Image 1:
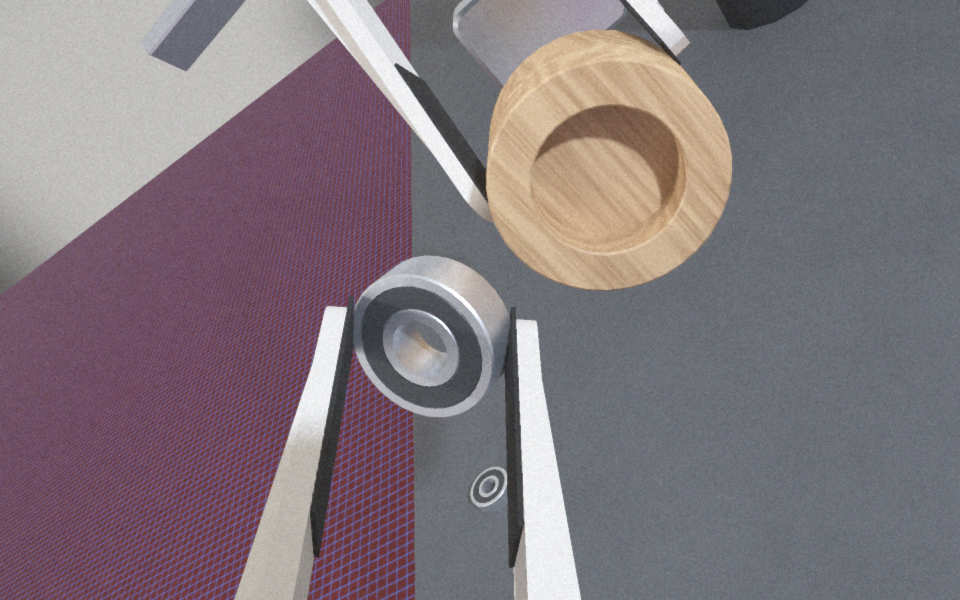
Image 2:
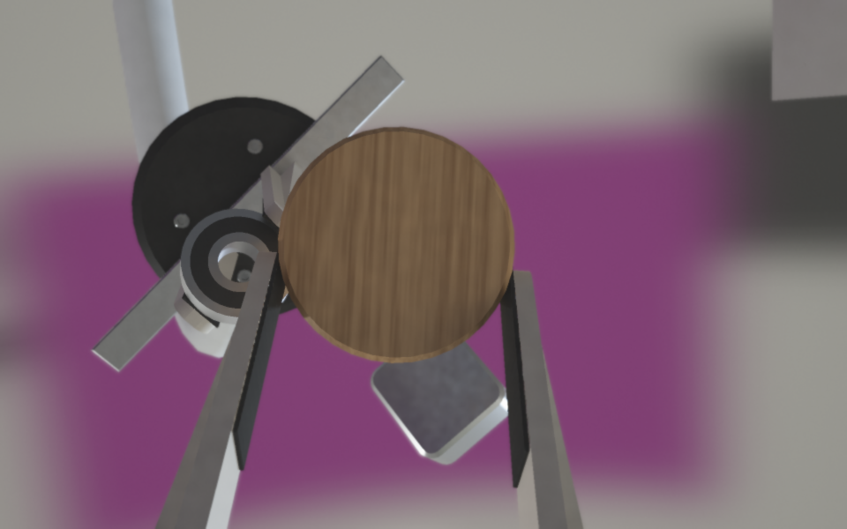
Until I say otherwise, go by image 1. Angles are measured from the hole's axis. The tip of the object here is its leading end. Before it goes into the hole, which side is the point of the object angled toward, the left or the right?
It's angled toward the right.
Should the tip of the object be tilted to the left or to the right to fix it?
The tip should be tilted to the left.
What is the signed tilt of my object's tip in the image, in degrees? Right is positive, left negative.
22°
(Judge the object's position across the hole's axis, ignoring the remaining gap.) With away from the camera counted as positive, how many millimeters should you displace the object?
-17.1 mm
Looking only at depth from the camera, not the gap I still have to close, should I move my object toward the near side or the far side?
Toward the near side.
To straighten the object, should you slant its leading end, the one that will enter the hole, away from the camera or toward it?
toward
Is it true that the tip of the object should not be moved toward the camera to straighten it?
No
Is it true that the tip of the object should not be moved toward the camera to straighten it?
No
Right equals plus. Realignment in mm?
25.9 mm
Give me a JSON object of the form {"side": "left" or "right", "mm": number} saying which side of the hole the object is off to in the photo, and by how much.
{"side": "left", "mm": 25.9}
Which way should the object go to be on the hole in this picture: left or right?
right
